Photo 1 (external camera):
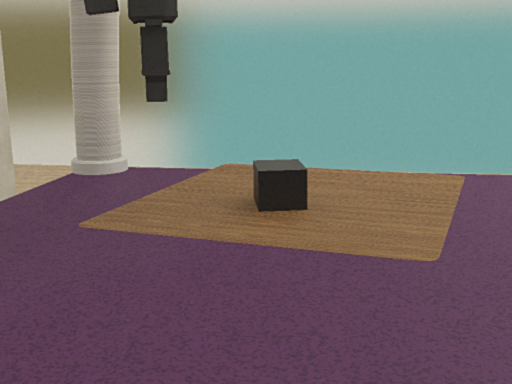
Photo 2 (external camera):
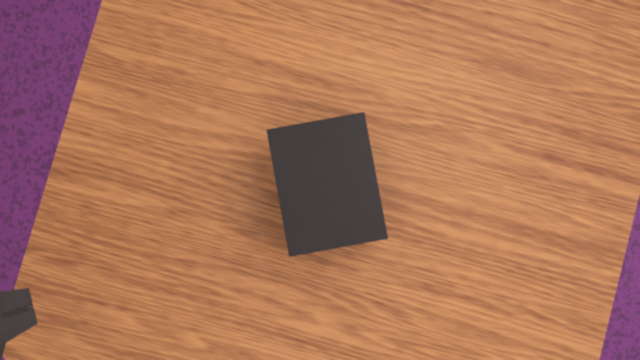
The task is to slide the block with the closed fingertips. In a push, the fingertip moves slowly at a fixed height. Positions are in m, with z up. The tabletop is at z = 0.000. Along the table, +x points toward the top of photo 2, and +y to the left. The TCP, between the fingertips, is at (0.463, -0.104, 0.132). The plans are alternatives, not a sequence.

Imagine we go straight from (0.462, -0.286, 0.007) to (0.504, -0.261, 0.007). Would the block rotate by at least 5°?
Yes

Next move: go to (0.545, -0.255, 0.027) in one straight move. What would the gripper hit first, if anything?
The block

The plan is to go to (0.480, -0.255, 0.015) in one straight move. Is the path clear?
No.
